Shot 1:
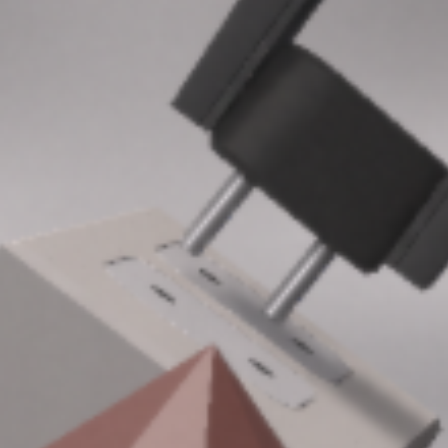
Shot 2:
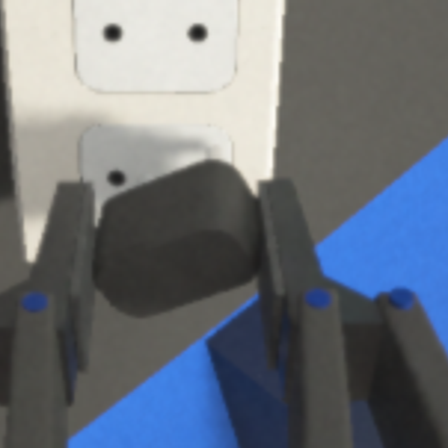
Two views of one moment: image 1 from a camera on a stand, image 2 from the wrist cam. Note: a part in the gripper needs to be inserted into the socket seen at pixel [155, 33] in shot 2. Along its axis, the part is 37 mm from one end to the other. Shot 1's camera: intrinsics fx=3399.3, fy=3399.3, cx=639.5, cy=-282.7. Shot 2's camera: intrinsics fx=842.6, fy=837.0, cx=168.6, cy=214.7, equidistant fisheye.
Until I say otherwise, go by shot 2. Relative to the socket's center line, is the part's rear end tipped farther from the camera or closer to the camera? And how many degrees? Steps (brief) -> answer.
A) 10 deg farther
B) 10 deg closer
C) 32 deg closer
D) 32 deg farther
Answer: If it were straight, the part would be seen about 28° from end-on
It's seen about 38° from end-on
Its rear end leans 38 - 28 = 10° farther from the camera, so its leading end points closer to the camera
Final answer: A
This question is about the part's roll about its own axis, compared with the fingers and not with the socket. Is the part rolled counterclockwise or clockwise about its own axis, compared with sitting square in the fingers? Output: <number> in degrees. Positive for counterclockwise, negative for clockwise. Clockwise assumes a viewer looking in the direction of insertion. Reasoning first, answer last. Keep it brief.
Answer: Across its leading end, its midline runs from (138, 182) to (223, 147)
Square in the fingers, that would run from (131, 164) to (228, 165)
So it's rolled about 28° counterclockwise
Final answer: 28
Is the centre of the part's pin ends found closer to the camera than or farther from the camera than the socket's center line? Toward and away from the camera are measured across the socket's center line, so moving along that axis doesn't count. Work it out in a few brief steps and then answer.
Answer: Shot 2: leading end at (179, 165), socket at (155, 33)
Shot 1: leading end at (228, 284), socket at (212, 331)
Let g be the gap along the axis, d the offset away from shot 2's camera, and s the offset to the right in shot 2
s ≈ 5.8 mm
In shot 2 it looks 31.4 mm out along the axis: 0.33 g + 0.94 d - 0.04 s = 31.4
In shot 1 it looks 7.5 mm out along the axis: 0.98 g + 0.18 d + 0.02 s = 7.5
Solving: g = 1.4 mm, d = 33.1 mm
Final answer: farther
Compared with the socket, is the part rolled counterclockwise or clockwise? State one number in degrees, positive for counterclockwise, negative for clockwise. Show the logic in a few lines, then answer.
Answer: Across its leading end, its midline runs from (138, 182) to (223, 147)
Matched to the socket, that would run from (131, 163) to (228, 166)
So it's rolled about 29° counterclockwise
Final answer: 29
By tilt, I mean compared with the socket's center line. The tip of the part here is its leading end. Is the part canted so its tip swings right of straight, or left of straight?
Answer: Right
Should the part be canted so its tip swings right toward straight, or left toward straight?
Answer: Left
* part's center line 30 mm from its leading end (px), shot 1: (344, 140)
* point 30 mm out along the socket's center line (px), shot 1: (327, 172)
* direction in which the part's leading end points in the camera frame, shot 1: [-0.62, 0.76, -0.20]
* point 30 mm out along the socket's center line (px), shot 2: (152, 84)
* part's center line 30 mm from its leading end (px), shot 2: (175, 251)
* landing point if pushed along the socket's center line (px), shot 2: (179, 162)
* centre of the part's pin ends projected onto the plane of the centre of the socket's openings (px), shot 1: (222, 292)
